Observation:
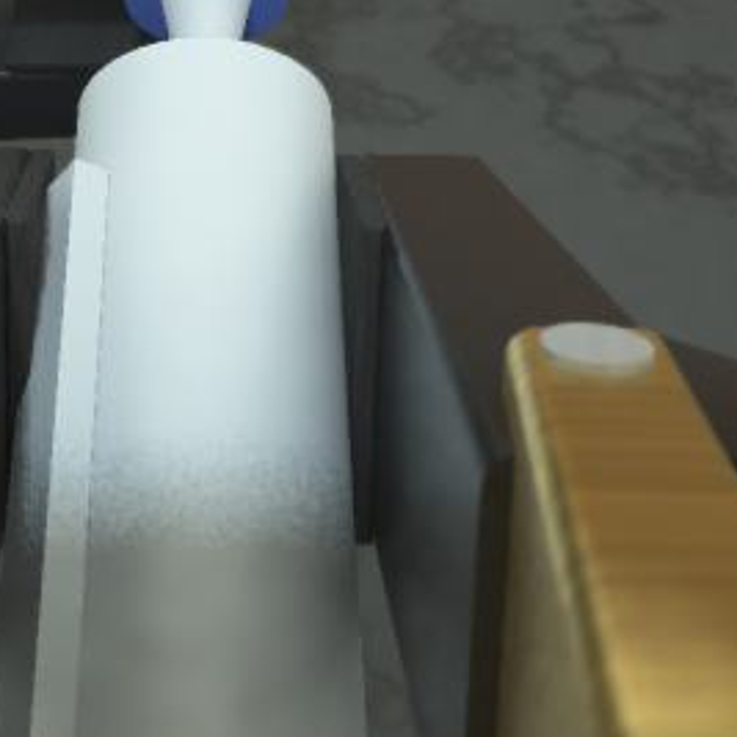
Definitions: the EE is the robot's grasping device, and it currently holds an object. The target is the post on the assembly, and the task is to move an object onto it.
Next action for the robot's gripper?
It's lined up and straight, so guide it straight on.

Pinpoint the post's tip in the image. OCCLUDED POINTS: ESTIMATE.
(205, 67)

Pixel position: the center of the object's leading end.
(204, 116)

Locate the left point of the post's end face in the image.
(176, 67)

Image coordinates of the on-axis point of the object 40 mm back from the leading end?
(198, 672)

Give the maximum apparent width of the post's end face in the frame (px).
57 px

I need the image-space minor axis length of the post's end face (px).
36 px

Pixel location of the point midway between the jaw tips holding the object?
(193, 292)

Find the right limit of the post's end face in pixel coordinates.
(233, 67)

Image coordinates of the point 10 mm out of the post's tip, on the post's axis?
(204, 175)

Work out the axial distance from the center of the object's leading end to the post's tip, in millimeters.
4.7 mm

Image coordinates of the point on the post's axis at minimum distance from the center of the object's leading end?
(204, 116)

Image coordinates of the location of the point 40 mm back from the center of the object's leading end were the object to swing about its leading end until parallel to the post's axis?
(198, 672)

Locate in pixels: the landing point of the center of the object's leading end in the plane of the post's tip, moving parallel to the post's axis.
(205, 67)

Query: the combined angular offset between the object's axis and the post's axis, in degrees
0 degrees
